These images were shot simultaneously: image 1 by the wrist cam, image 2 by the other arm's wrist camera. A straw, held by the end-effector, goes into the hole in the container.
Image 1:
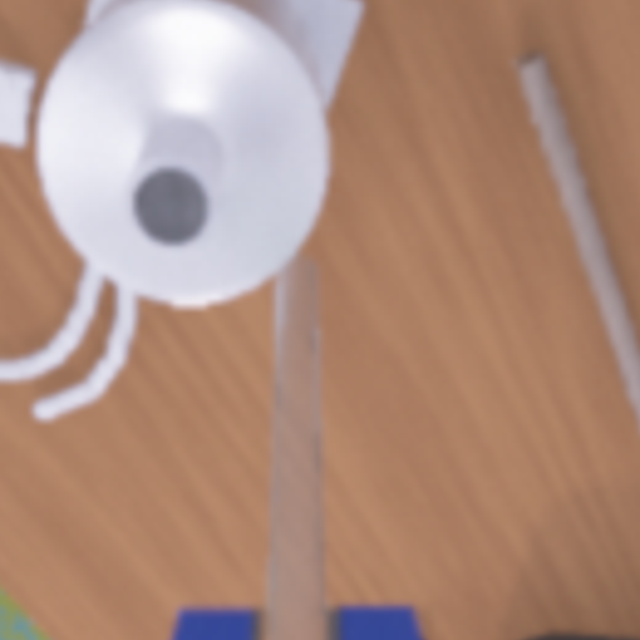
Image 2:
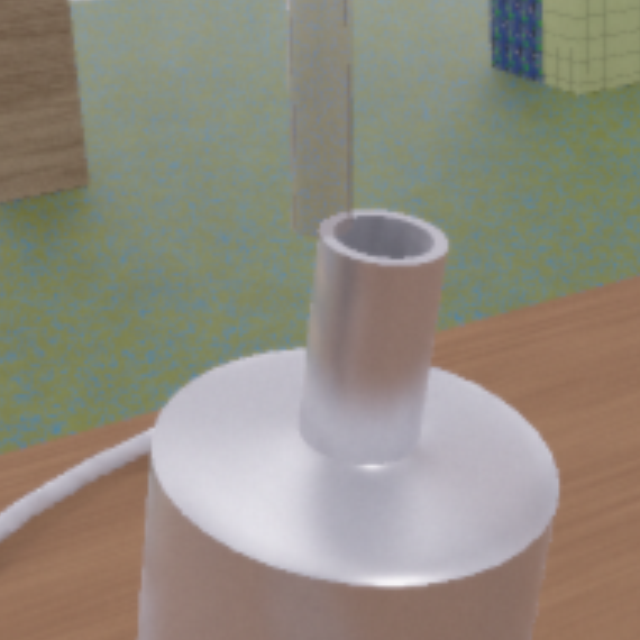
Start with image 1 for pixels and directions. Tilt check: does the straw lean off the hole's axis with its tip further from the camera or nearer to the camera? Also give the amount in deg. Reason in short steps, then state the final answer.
If it were straight, the straw would be seen about 18° from end-on
It's seen about 25° from end-on
Its tail end leans 25 - 18 = 7° further from the camera, so its tip points nearer to the camera
Answer: Nearer, 7°
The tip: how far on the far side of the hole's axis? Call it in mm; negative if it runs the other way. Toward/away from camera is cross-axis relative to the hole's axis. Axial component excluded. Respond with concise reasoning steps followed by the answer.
Image 1: tip at (297, 273), hole at (170, 207)
Image 2: tip at (321, 226), hole at (383, 236)
Let g be the gap along the axis, d the offset away from image 1's camera, and s the offset to the right in image 1
s ≈ 24.3 mm
In image 1 it looks 3.9 mm out along the axis: 0.28 g + 0.95 d - 0.17 s = 3.9
In image 2 it looks 0.2 mm out along the axis: 0.91 g + 0.03 d - 0.4 s = 0.2
Solving: g = 10.7 mm, d = 5.3 mm
Answer: 5.3
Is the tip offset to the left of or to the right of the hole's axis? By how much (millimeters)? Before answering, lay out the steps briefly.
Tip at (297, 273), hole at (170, 207)
Gap along the axis ≈ 10.8 mm
Pushed straight in, it lands at (296, 254)
Its miss has a component of 130.4 px to the right
Scale that way ≈ 5.37 px/mm
Offset = 130.4 / 5.37 = 24.3 mm
Answer: Right, 24.3 mm
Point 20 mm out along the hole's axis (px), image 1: (162, 240)
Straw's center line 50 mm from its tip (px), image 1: (297, 418)
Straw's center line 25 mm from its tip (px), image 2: (319, 23)
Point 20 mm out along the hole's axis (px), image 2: (401, 100)
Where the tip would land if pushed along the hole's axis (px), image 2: (312, 306)
